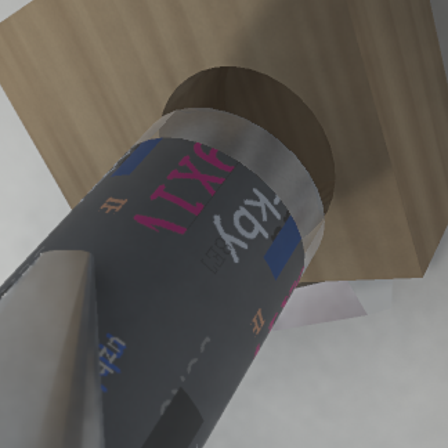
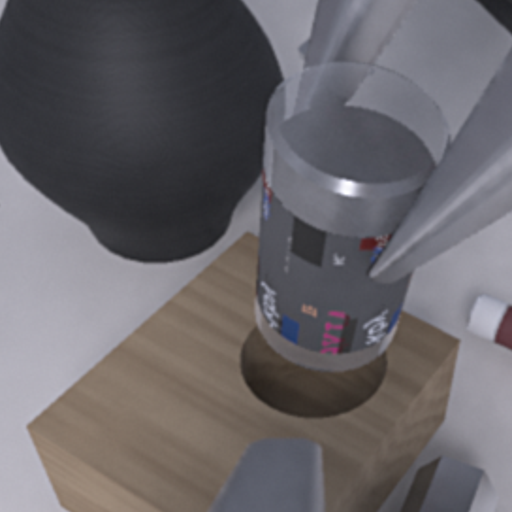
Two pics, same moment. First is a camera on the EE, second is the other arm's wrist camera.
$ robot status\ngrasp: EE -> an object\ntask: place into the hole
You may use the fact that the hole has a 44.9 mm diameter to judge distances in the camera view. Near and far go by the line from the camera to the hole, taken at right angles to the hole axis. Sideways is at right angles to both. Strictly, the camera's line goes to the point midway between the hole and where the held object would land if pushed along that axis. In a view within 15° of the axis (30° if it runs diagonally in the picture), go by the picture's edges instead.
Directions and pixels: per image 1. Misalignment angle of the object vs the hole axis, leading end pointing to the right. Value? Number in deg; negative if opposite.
-6
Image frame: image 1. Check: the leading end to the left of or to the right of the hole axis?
right
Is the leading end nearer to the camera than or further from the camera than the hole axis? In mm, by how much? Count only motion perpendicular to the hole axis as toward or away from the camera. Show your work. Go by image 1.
Image 1: leading end at (230, 193), hole at (239, 165)
Image 2: leading end at (326, 314), hole at (314, 358)
Let g be the gap along the axis, d the offset away from image 1's camera, and s the offset to the right in image 1
s ≈ 2.8 mm
In image 1 it looks 5.2 mm out along the axis: 0.64 g + 0.77 d - 0.01 s = 5.2
In image 2 it looks 13.2 mm out along the axis: 0.64 g - 0.76 d - 0.1 s = 13.2
Solving: g = 14.7 mm, d = -5.4 mm
Answer: 5.4 mm nearer
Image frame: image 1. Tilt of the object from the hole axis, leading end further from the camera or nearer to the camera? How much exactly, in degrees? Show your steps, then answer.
If it were straight, the object would be seen about 42° from end-on
It's seen about 50° from end-on
Its rear end leans 50 - 42 = 8° further from the camera, so its leading end points nearer to the camera
Answer: 8 degrees nearer
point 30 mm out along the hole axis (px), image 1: (169, 235)
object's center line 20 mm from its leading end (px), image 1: (181, 259)
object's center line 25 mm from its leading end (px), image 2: (335, 262)
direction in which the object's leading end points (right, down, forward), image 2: [-0.20, 0.50, 0.84]
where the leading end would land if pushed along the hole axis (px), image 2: (325, 346)
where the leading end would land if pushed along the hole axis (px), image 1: (262, 161)
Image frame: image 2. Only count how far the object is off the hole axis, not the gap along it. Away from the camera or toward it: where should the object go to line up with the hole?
Toward it
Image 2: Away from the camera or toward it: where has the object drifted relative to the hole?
Away from it
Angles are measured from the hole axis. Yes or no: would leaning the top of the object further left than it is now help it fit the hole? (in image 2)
yes
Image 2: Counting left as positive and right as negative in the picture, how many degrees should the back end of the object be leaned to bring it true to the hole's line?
5°
